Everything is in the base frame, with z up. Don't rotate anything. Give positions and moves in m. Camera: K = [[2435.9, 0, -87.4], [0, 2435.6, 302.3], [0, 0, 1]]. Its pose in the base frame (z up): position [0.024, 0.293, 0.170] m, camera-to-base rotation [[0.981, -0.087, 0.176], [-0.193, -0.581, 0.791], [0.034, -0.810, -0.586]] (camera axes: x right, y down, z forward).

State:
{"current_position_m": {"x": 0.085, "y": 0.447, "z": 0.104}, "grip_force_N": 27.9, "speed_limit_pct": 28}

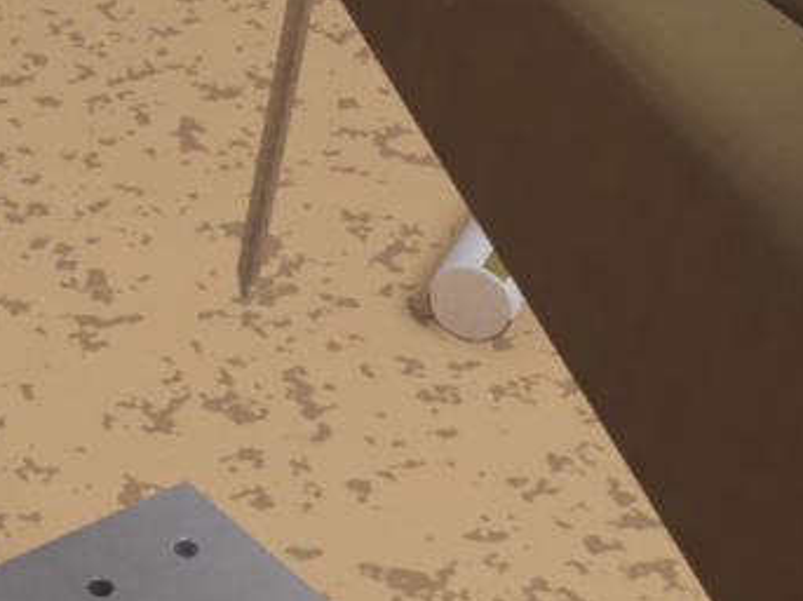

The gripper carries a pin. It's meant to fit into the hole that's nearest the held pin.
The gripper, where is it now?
{"x": 0.085, "y": 0.447, "z": 0.104}
